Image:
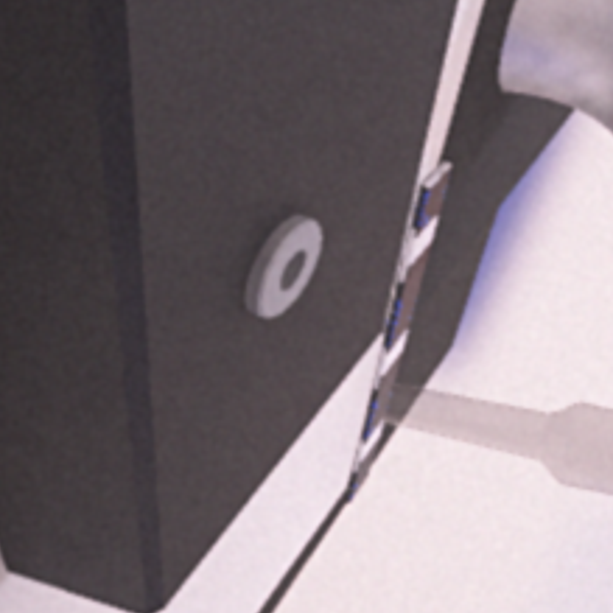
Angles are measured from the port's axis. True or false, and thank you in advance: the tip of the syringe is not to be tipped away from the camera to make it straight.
True

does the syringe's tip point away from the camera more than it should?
yes

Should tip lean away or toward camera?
toward

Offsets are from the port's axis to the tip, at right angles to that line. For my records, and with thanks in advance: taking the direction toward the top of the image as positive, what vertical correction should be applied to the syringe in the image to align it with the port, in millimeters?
+10 mm

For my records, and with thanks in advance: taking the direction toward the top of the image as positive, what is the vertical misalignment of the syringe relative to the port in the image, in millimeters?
-10 mm

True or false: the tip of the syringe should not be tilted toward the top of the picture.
False

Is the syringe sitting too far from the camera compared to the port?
No

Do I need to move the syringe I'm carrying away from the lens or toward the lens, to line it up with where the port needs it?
I need to move it away from the lens.

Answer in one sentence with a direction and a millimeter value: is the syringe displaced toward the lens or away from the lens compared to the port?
It is displaced 16 mm toward the lens.
